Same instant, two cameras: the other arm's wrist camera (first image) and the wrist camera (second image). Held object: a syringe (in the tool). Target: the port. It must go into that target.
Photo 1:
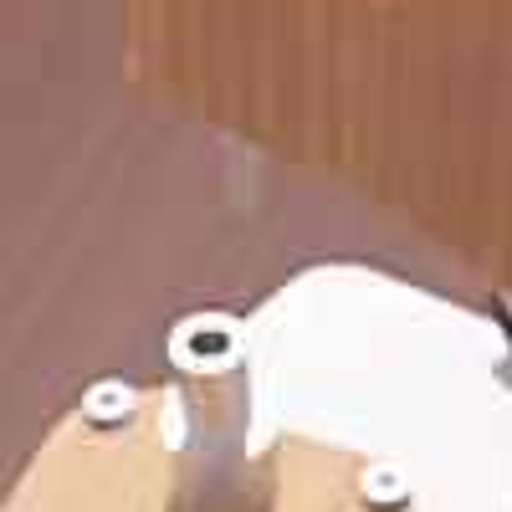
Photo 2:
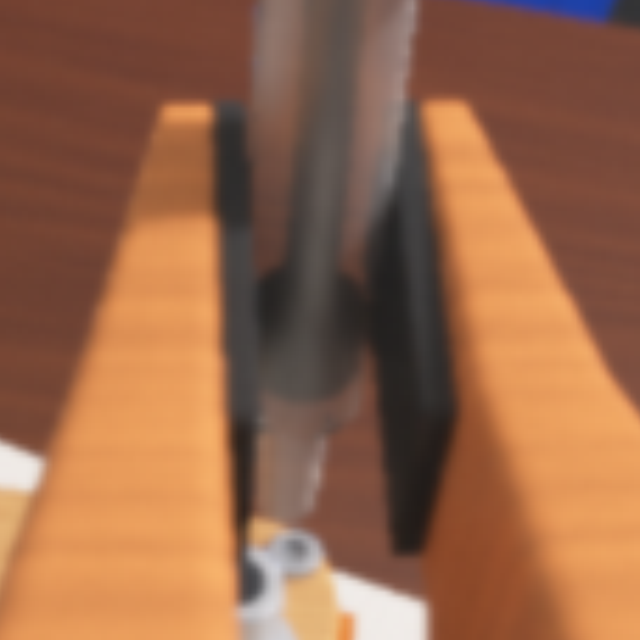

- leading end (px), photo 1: (243, 198)
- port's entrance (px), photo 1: (209, 342)
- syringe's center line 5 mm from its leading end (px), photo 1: (240, 162)
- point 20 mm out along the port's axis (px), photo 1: (192, 212)
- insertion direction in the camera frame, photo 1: [0.05, 0.60, 0.80]
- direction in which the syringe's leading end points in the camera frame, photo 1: [0.05, 0.60, 0.80]
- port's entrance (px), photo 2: (235, 581)
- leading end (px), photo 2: (286, 502)
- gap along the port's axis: 20 mm
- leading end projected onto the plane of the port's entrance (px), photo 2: (273, 624)
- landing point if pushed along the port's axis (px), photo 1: (257, 329)
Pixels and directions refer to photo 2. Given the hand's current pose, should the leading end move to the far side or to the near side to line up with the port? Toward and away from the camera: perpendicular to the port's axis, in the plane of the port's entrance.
far side
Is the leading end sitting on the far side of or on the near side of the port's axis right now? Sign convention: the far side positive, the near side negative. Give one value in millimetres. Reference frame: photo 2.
-4
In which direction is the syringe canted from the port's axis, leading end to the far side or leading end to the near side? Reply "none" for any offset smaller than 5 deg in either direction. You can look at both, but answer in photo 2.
none
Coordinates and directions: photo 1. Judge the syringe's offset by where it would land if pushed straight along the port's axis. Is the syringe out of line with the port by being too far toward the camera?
No
